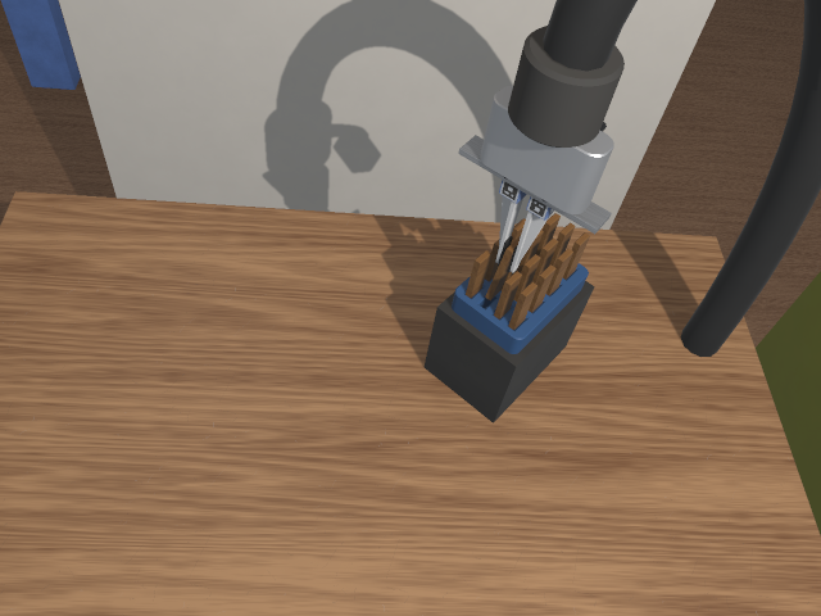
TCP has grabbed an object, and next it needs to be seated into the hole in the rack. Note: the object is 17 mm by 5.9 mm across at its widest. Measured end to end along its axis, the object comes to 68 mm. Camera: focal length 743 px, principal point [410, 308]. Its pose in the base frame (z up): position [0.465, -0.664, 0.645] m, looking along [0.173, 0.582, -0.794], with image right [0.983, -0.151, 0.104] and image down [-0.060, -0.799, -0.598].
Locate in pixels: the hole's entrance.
[488, 299]
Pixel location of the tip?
[492, 294]
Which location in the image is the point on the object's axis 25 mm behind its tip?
[500, 276]
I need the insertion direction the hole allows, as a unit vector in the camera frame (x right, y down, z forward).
[-0.10, 0.60, 0.79]
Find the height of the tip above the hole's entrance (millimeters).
3.3
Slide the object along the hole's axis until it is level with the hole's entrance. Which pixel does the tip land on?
[491, 296]
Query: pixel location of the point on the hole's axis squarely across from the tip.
[489, 297]
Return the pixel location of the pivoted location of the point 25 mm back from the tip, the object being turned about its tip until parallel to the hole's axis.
[498, 276]
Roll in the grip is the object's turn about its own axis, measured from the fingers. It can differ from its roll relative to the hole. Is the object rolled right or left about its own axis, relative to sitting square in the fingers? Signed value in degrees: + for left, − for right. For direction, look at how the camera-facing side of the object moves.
0
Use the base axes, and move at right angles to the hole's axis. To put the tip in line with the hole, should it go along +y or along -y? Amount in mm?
3.6 mm -y
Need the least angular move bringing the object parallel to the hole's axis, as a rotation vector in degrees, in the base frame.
[-1, -5, 0]
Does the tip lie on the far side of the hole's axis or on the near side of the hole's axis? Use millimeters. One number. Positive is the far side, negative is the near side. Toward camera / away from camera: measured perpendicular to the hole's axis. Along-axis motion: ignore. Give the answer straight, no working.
5.0
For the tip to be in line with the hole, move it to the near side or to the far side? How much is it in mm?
5.0 mm to the near side
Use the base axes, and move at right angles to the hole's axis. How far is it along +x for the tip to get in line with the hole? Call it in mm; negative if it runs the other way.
-4.1
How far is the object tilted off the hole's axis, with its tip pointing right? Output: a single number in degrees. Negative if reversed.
-5
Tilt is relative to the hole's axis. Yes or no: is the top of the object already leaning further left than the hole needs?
no
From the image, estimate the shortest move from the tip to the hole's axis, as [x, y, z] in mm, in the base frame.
[-4.1, -3.6, 0.0]
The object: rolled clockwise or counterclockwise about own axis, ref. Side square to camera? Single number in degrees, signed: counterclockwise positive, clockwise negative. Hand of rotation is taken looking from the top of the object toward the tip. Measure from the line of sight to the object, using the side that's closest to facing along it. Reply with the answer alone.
-15
